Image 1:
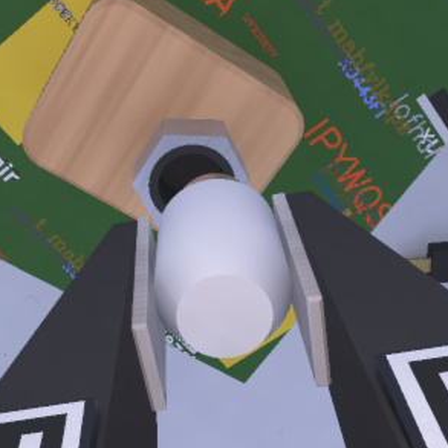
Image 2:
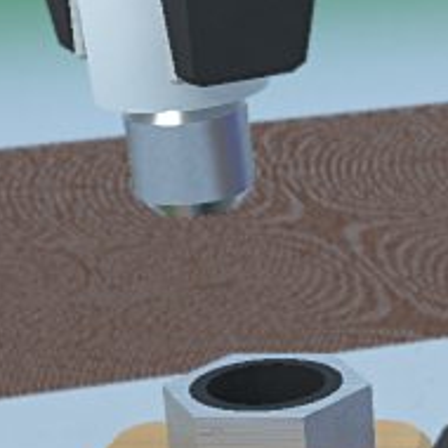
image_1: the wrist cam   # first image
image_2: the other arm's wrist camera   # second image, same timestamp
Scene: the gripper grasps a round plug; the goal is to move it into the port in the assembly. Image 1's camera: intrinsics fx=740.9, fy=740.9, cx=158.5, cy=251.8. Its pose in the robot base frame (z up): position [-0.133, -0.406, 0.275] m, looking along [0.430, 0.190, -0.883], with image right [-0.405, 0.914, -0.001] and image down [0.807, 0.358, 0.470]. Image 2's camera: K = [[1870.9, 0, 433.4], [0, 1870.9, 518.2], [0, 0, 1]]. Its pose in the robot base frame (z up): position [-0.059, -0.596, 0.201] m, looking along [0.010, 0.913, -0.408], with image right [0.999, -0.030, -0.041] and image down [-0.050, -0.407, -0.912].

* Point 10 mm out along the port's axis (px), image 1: (193,204)
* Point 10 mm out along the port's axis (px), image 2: (259,308)
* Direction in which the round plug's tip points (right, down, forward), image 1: [0.04, -0.42, 0.91]
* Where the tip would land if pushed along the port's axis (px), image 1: (207,162)
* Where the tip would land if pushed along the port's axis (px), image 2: (215,384)
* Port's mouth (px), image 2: (266,384)
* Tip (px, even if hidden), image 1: (214,206)
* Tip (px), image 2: (198,203)
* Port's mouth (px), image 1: (192,185)
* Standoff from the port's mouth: 23.3 mm
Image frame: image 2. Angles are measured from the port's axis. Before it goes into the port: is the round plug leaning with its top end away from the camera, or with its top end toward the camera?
toward
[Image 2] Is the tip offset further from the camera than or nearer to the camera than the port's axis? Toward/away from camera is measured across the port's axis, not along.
Further
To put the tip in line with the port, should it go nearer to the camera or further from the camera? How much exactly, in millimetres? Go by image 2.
1.4 mm nearer
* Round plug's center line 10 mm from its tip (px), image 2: (186,122)
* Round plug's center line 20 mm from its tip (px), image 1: (218,249)
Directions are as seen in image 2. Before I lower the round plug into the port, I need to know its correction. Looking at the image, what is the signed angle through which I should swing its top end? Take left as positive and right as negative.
-2°
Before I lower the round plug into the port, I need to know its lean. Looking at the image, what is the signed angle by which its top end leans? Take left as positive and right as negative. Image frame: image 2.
2°
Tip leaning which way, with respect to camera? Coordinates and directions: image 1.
Away from the camera.
